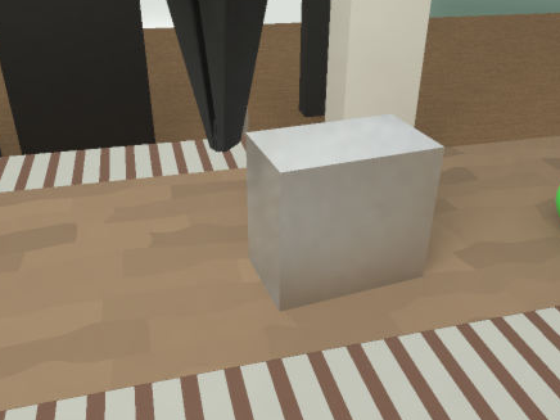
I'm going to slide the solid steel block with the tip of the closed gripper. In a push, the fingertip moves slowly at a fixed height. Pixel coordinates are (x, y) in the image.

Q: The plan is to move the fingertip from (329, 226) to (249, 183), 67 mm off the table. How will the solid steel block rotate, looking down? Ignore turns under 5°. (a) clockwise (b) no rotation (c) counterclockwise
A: a
